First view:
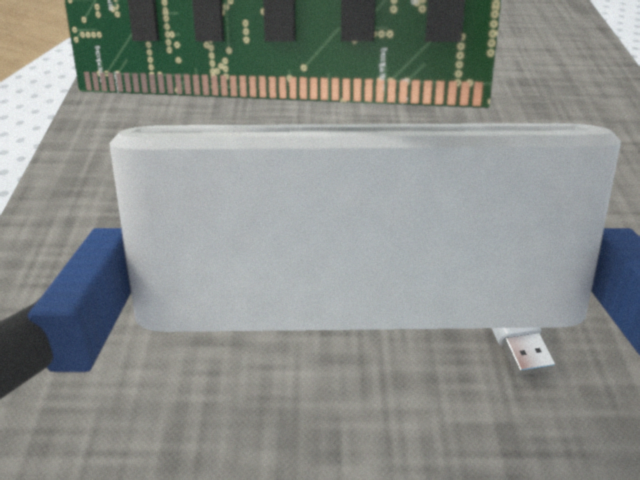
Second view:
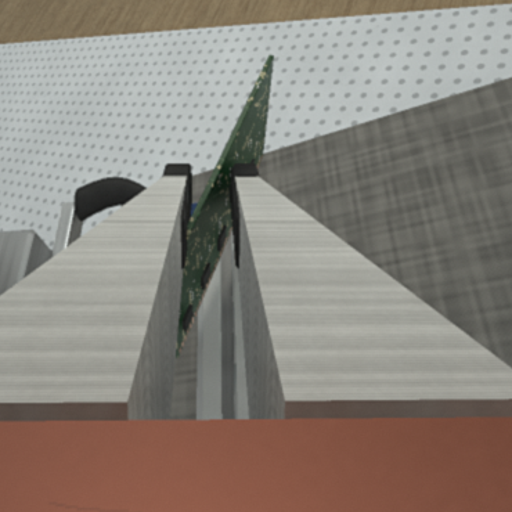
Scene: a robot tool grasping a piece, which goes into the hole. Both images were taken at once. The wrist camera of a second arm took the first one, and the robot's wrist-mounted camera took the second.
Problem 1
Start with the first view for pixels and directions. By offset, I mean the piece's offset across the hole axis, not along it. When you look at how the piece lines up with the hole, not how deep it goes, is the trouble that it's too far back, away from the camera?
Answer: No

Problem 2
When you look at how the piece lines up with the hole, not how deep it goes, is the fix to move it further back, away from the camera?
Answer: Yes

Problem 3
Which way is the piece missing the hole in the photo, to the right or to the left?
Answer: It's missing it to the left.

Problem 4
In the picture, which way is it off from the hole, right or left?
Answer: left

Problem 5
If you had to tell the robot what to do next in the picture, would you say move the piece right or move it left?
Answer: I'd say move it right.
